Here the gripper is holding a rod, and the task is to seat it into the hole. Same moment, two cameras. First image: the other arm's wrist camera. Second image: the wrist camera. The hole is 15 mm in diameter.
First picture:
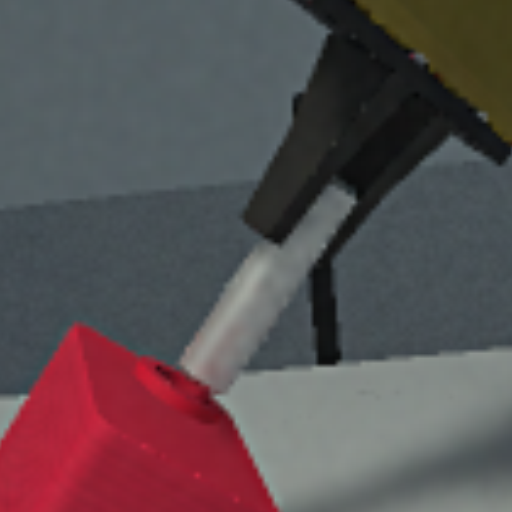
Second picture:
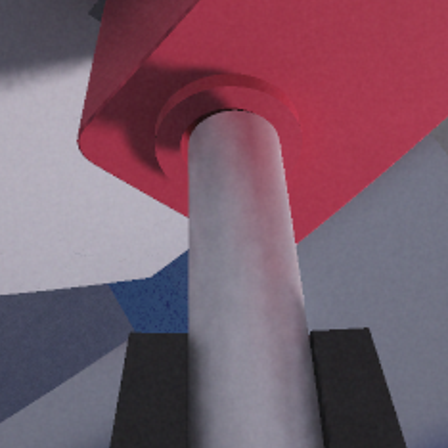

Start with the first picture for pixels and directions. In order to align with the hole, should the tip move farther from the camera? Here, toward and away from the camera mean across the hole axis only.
Yes
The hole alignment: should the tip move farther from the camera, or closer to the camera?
Farther
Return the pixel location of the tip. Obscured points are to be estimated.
(199, 382)
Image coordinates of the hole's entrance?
(183, 384)
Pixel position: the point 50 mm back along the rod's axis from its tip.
(321, 200)
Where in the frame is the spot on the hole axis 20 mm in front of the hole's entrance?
(230, 313)
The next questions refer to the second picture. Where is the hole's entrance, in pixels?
(228, 147)
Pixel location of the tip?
(233, 140)
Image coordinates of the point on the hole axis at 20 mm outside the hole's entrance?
(234, 240)
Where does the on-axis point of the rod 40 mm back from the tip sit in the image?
(250, 366)
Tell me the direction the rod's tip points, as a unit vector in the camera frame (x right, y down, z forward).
[0.00, -0.51, 0.86]
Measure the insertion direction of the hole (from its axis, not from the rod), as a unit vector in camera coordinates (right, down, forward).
[0.00, -0.51, 0.86]
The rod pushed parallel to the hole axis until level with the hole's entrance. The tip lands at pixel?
(232, 127)
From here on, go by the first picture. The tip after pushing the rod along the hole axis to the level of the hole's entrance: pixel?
(192, 393)
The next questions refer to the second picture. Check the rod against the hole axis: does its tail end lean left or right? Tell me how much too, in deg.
Right, 0.3°
